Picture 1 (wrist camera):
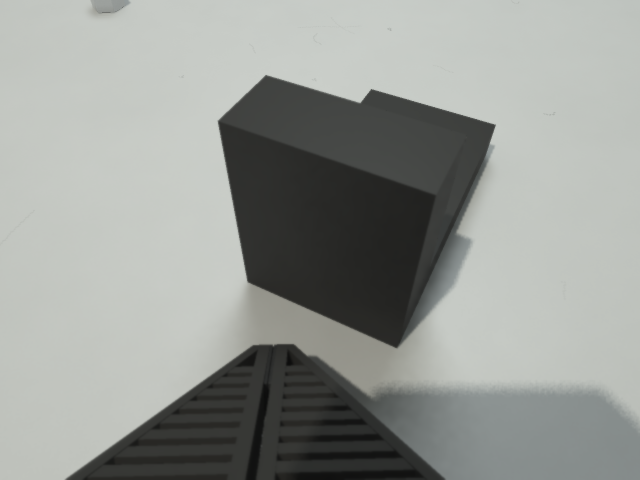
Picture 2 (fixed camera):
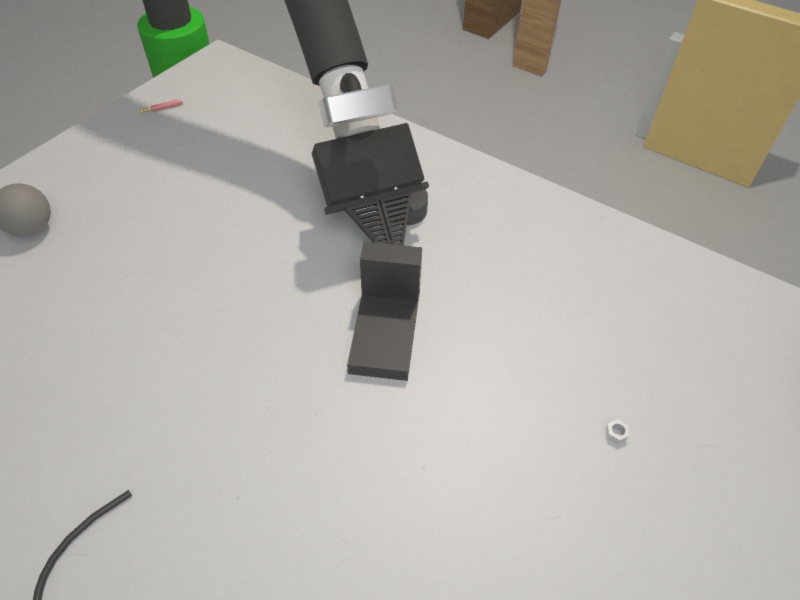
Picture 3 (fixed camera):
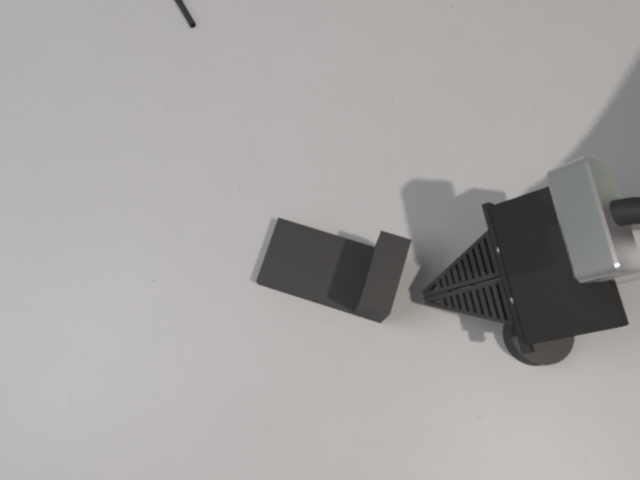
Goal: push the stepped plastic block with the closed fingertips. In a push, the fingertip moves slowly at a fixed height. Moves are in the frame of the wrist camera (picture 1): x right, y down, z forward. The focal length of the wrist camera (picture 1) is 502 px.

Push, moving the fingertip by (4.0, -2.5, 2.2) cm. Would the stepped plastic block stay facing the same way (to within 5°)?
No

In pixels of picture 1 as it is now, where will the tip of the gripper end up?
(412, 257)

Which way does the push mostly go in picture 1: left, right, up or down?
right

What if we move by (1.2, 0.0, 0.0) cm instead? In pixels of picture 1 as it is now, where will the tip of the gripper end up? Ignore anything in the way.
(322, 358)
